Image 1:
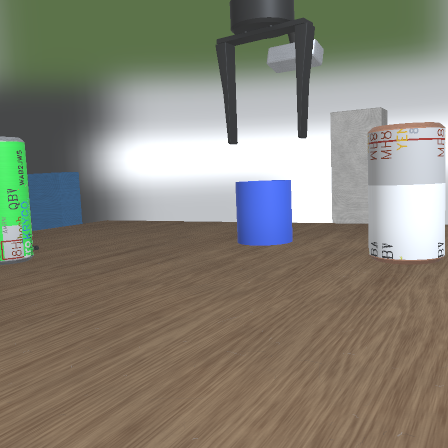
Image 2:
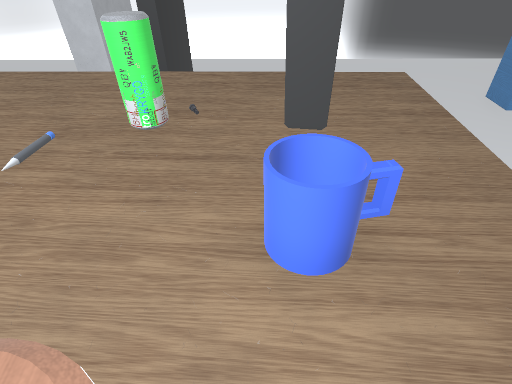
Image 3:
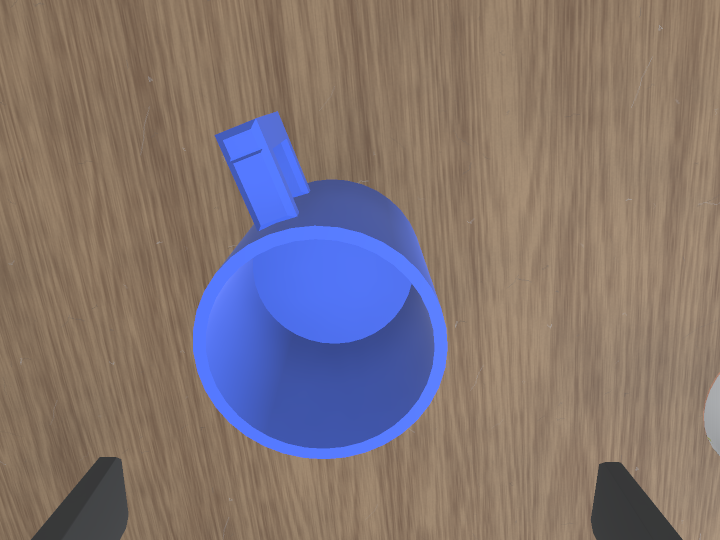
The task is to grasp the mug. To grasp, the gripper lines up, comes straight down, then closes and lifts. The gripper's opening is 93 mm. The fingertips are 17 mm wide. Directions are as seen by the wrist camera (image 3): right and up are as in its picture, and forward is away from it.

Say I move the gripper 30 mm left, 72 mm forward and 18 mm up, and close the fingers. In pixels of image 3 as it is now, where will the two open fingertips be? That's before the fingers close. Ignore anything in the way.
(120, 347) and (411, 350)

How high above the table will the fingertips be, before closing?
49 mm

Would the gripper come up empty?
Yes.

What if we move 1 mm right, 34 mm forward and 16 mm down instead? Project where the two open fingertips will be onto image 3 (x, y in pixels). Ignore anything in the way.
(181, 501) and (546, 505)

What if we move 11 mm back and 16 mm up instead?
(101, 419) and (618, 424)

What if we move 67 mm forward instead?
(210, 408) and (509, 411)

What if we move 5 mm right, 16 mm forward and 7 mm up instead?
(173, 428) and (587, 433)

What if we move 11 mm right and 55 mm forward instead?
(236, 418) and (555, 421)
